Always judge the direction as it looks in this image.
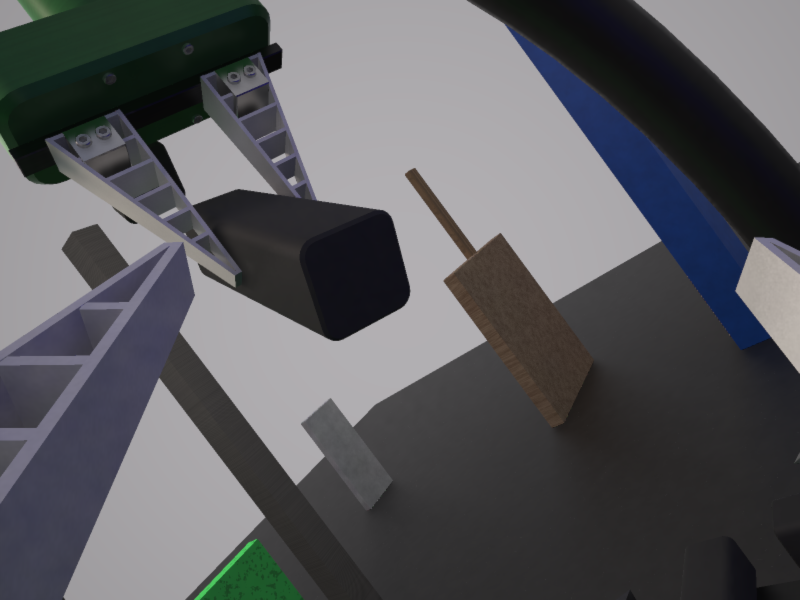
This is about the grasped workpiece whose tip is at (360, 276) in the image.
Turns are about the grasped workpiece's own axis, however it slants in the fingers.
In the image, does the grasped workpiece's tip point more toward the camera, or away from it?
toward
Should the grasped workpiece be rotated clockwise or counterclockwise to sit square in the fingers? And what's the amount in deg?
6° counterclockwise
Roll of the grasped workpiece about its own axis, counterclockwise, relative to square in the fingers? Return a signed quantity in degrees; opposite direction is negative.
-6
